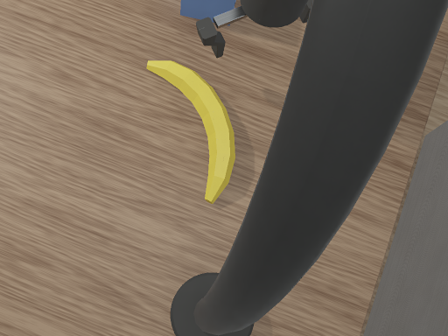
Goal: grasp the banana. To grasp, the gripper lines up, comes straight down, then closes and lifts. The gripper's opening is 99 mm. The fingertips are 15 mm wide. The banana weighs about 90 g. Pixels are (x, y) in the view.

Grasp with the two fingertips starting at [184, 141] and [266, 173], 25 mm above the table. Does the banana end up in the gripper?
No
